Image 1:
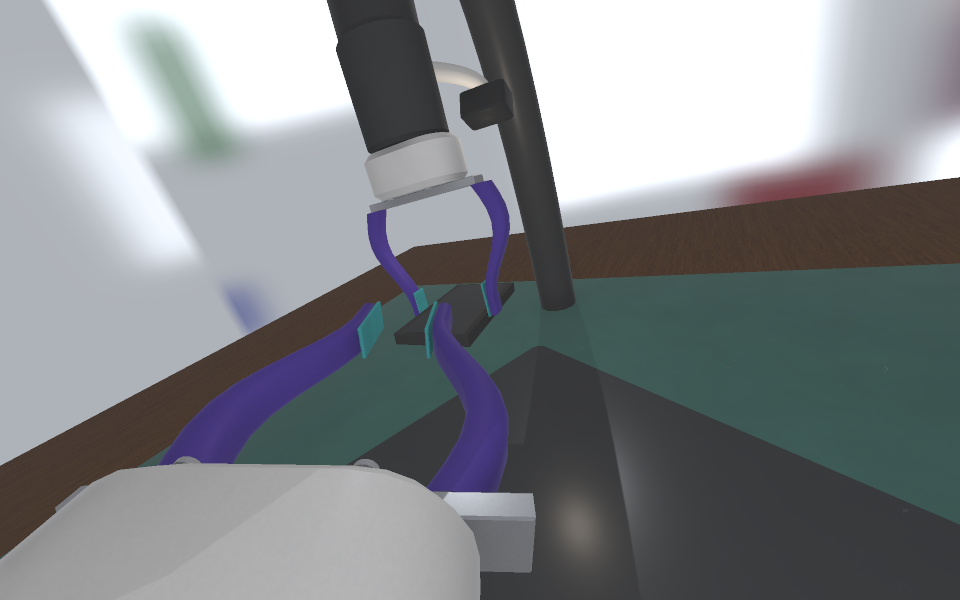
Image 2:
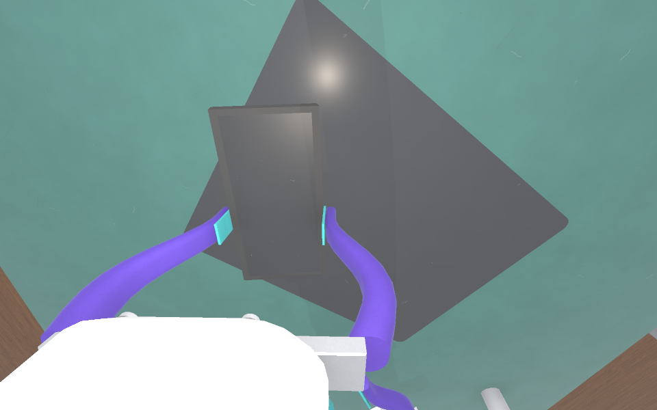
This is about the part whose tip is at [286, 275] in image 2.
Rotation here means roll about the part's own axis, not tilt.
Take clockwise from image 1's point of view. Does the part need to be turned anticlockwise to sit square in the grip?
yes
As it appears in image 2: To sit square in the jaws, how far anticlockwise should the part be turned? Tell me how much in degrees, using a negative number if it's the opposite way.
-5
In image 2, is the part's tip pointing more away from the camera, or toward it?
away
